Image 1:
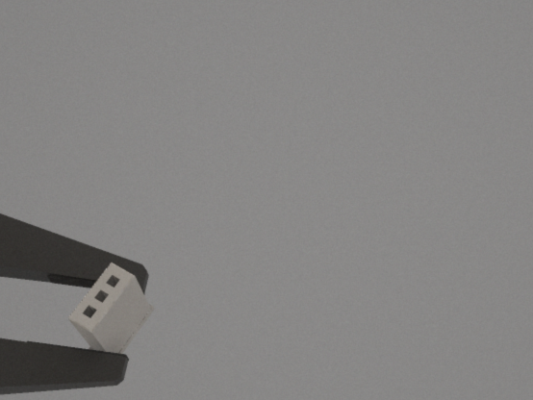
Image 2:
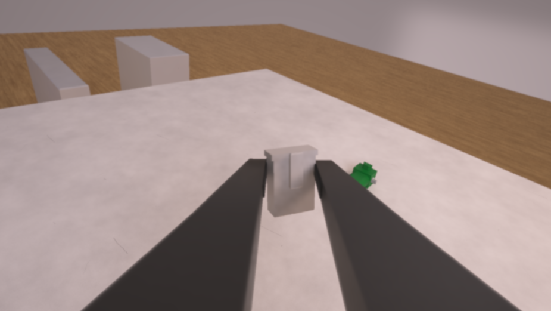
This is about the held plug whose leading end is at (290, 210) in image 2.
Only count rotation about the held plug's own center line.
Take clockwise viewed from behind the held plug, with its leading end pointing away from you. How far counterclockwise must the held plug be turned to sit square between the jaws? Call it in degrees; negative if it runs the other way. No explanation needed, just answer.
-22.9
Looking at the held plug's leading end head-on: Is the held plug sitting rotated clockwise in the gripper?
yes
